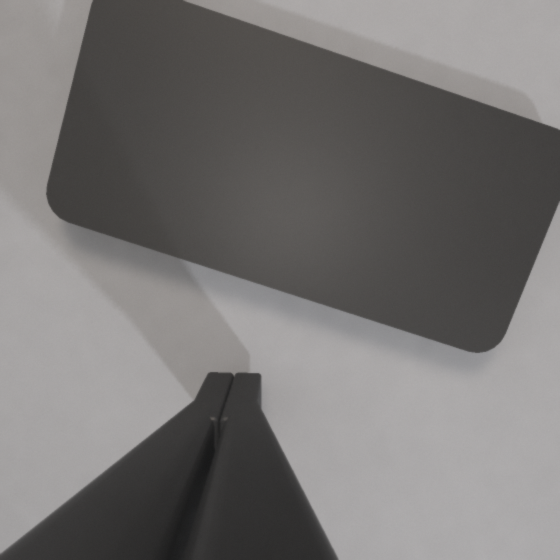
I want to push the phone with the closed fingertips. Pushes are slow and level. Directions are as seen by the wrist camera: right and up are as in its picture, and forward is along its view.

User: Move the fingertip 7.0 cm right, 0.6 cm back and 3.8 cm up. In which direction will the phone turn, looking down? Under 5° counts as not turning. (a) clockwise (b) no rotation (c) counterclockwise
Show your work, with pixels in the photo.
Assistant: The push goes from [234, 400] to [441, 293].
In the photo, it goes mostly right.
The center of mass is at [307, 178].
The push's line passes below the center of mass.
Pushing right, below the center of mass, turns it counterclockwise.
Answer: c

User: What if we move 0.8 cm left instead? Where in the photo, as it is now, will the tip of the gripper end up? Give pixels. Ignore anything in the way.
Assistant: [210, 400]

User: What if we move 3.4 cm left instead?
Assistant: [137, 400]
